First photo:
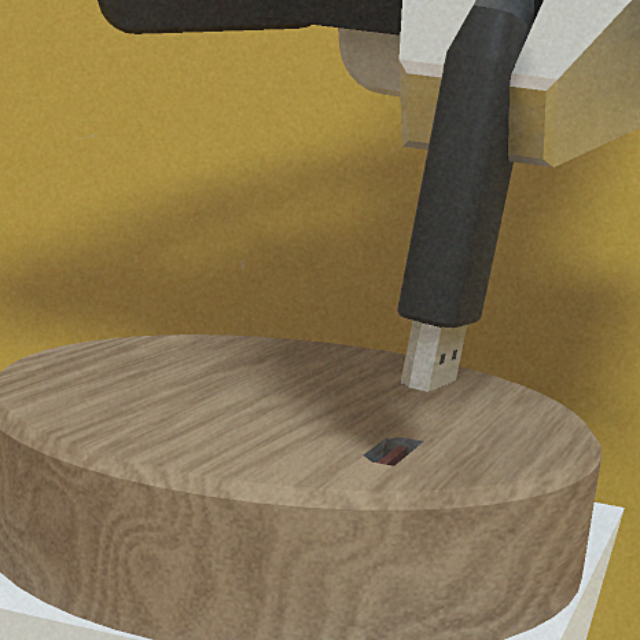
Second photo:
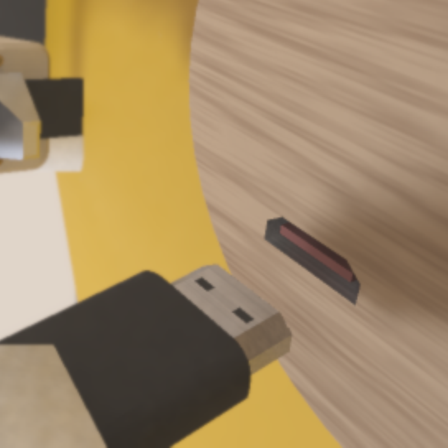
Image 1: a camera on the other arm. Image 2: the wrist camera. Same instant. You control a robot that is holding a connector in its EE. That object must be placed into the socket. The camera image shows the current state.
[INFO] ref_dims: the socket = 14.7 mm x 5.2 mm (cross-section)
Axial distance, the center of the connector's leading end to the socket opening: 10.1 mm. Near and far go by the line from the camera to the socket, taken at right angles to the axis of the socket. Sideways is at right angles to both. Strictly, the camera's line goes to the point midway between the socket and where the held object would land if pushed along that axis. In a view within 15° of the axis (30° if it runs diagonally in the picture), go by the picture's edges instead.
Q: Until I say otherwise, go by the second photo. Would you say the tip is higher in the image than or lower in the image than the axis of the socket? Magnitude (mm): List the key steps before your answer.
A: Tip at (246, 299), socket at (309, 253)
Gap along the axis ≈ 10.1 mm
Pushed straight in, it lands at (304, 277)
Its miss has a component of 20.3 px toward the bottom of the picture
Scale that way ≈ 8.44 px/mm
Offset = 20.3 / 8.44 = 2.4 mm
Final answer: Lower, 2.4 mm
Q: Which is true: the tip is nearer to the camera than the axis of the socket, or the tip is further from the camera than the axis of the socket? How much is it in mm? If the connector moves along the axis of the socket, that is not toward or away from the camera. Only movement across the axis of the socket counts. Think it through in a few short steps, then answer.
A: The second photo: tip at (246, 299), socket at (309, 253)
The first photo: tip at (426, 383), socket at (392, 450)
Let g be the gap along the axis, d the offset away from the second photo's camera, and s the offset downward in the second photo
s ≈ 2.4 mm
In the second photo it looks 9.5 mm out along the axis: 0.74 g + 0.68 d - 0.01 s = 9.5
In the first photo it looks 9.4 mm out along the axis: 0.96 g - 0.22 d + 0.15 s = 9.4
Solving: g = 10.1 mm, d = 3.0 mm
Final answer: Further, 3.0 mm
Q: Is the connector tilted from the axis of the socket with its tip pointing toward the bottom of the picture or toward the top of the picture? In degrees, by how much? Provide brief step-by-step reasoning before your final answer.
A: Tip at (246, 299)
20 mm back along its center line: (121, 368)
If it were straight, that would be at (114, 350)
The difference has a component of 19.3 px toward the bottom of the picture
At about 9.71 px/mm, that's 19.3 / 9.71 = 2.0 mm
Its rear end leans asin(2.0 / 20) = 6° that way, so its tip points toward the top of the picture
Final answer: Up, 6°
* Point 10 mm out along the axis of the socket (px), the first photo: (399, 379)
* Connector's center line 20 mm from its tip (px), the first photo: (456, 235)
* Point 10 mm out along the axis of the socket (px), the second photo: (251, 275)
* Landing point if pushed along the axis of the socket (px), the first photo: (418, 455)
